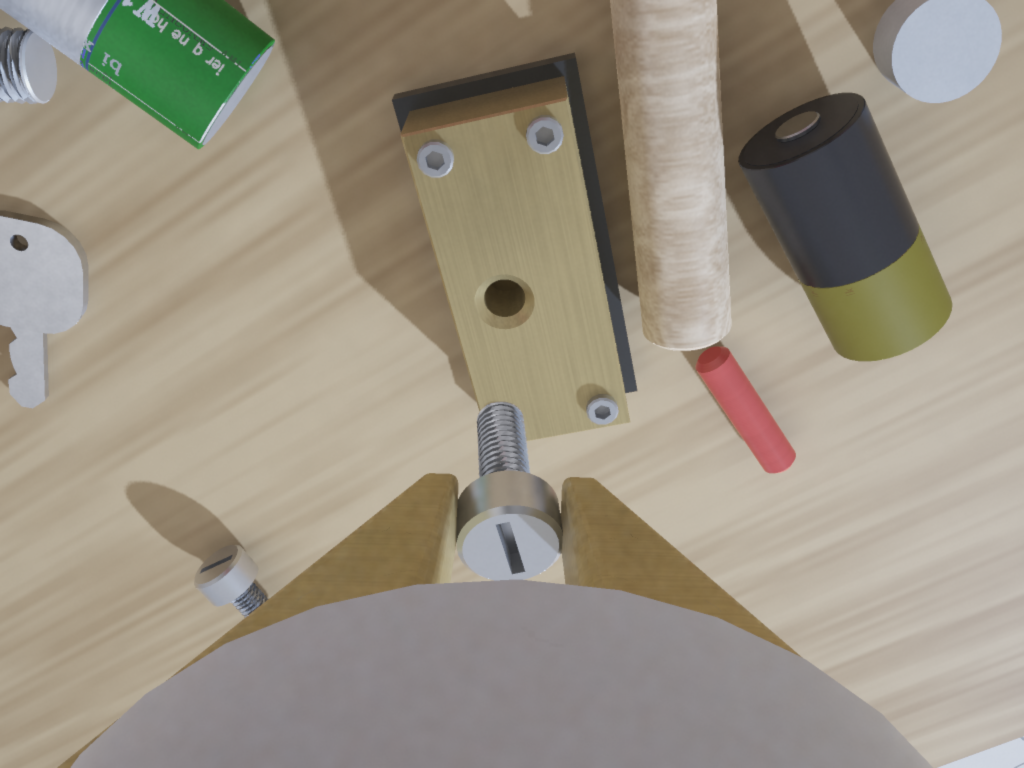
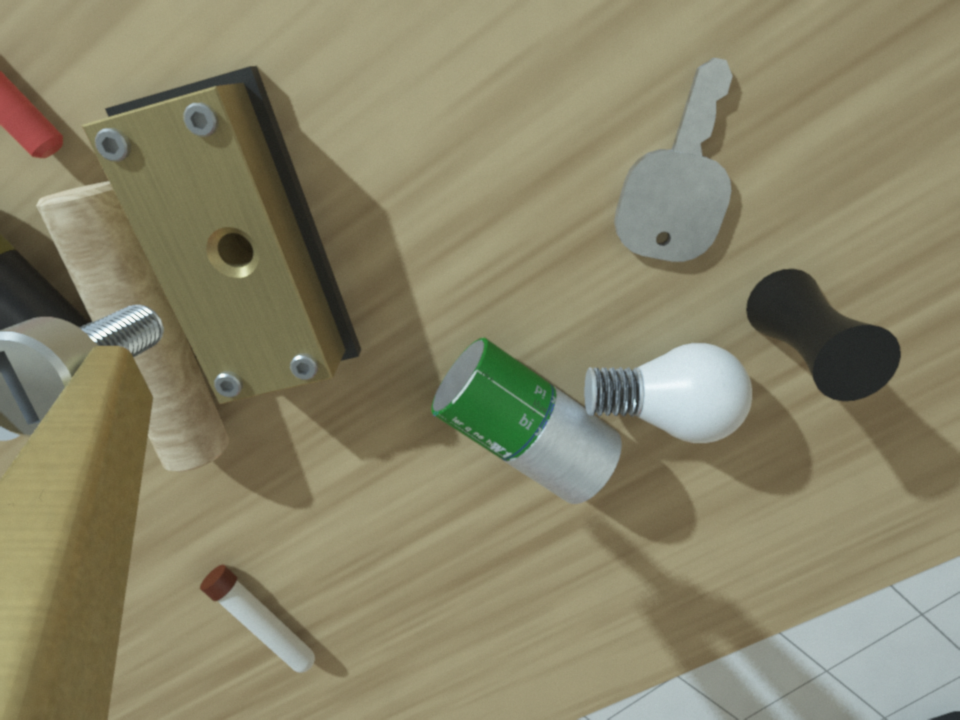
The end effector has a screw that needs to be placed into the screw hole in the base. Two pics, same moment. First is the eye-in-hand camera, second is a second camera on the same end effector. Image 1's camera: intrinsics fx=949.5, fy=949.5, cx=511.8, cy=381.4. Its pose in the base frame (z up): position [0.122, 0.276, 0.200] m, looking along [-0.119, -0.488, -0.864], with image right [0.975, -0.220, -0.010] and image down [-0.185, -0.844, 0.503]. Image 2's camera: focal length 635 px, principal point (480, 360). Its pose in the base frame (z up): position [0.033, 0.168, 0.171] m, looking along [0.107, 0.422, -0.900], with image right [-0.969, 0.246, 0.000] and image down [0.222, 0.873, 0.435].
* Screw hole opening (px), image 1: (504, 302)
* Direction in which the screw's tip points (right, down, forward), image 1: [-0.06, -0.59, 0.80]
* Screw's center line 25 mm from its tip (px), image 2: (39, 377)
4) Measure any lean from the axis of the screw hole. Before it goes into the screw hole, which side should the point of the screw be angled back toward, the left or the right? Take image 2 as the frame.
It should be angled back toward the left.
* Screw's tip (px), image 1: (500, 419)
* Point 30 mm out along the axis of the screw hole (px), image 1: (501, 374)
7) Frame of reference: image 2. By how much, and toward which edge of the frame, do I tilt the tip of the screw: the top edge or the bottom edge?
6° toward the top edge
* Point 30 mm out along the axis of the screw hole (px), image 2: (179, 296)
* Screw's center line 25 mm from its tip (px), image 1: (509, 527)
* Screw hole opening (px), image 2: (232, 252)
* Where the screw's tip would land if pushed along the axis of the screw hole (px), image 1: (504, 302)
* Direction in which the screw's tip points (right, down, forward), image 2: [0.07, -0.34, 0.94]
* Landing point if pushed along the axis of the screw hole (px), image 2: (232, 253)
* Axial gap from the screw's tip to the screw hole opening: 44.9 mm
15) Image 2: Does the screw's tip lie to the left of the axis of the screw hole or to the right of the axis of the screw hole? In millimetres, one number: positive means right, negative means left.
0.0
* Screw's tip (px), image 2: (142, 325)
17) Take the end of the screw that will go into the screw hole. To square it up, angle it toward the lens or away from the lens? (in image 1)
Away from the lens
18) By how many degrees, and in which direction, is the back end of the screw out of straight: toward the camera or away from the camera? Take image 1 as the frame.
6°, away from the camera
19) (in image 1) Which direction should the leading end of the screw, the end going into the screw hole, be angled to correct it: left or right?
right
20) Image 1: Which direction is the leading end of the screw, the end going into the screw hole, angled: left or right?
left
